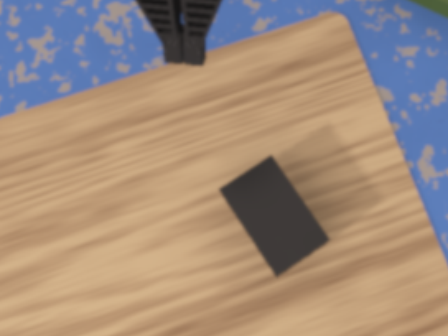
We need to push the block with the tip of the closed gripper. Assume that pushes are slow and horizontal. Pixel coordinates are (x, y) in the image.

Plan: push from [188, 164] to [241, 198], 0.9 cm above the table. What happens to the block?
It slides along with almost no turn.
